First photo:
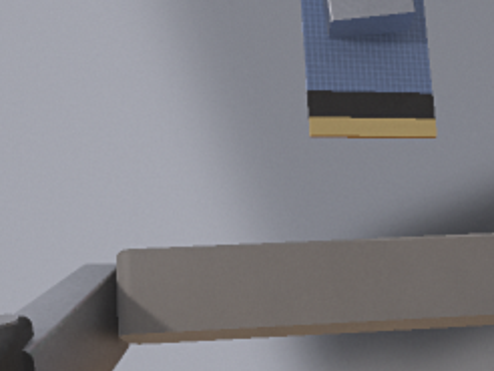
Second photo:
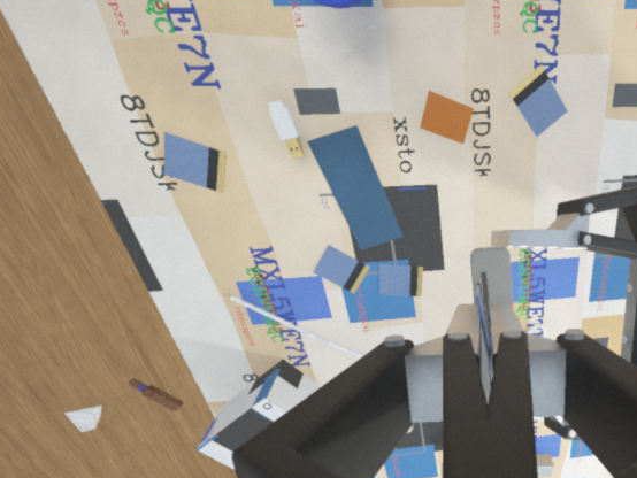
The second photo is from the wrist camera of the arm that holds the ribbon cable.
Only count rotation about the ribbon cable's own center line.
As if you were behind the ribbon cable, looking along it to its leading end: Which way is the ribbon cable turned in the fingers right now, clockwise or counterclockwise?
counterclockwise
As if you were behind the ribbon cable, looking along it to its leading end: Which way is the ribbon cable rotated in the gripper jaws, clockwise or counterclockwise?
counterclockwise
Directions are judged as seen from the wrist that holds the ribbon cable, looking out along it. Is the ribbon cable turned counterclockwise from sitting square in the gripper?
yes
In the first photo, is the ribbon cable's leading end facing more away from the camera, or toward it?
toward
